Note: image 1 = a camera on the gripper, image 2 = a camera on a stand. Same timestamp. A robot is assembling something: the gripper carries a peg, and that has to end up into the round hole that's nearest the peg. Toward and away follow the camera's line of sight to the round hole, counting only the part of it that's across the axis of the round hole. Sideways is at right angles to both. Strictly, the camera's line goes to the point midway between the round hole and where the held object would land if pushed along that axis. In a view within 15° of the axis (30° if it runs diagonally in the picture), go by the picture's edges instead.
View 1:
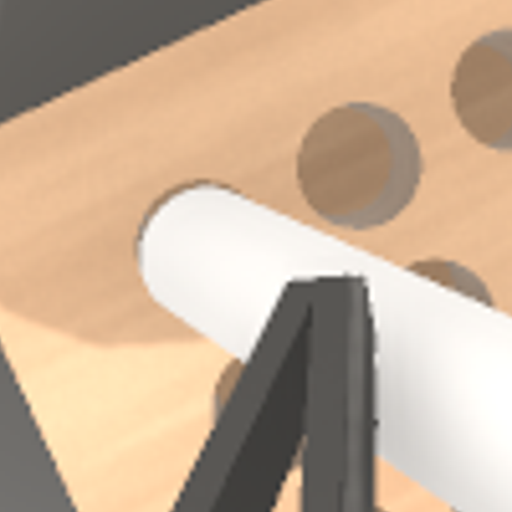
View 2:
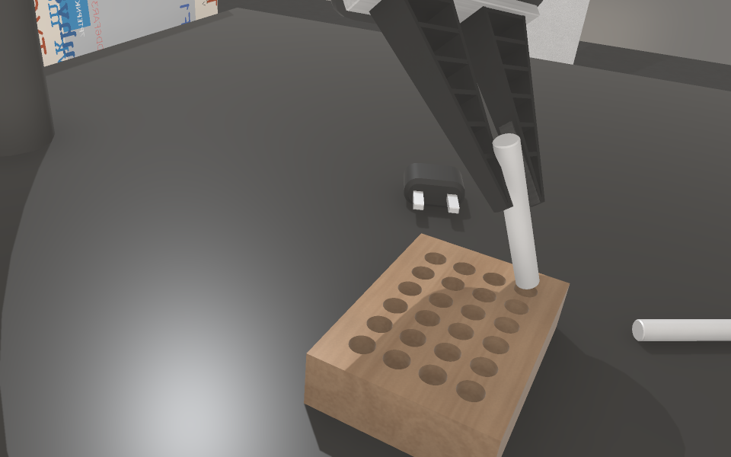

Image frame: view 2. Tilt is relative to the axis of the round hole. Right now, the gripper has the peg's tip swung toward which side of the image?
Right
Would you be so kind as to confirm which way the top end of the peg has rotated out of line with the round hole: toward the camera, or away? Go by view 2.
Toward
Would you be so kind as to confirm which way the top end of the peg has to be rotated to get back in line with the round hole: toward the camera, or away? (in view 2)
Away
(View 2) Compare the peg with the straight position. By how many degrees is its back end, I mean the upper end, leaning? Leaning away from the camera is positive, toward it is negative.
-12.9°
